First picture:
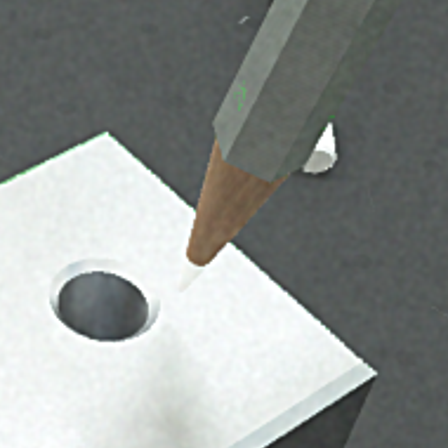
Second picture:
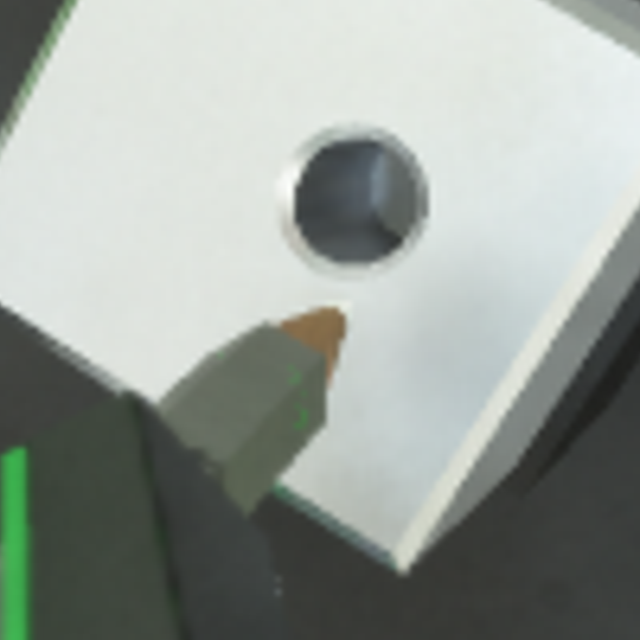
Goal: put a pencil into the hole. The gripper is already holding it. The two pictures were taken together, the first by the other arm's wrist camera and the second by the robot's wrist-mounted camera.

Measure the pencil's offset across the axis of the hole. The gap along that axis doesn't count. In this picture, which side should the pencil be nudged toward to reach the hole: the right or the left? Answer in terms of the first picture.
It should be nudged toward the left.
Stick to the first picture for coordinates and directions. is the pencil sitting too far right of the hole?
yes
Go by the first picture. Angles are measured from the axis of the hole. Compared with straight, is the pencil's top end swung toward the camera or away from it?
The top end is swung toward the camera.
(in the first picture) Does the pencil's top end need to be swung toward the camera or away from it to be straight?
The top end needs to be swung away from the camera.
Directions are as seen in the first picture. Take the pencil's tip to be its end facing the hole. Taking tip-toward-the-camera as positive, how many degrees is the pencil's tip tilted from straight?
-2 degrees
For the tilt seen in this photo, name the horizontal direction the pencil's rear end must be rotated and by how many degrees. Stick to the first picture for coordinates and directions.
Left, 9°
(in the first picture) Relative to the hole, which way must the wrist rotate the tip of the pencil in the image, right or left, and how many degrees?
Right, 9 degrees
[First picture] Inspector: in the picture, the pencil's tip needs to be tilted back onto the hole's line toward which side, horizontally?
Right
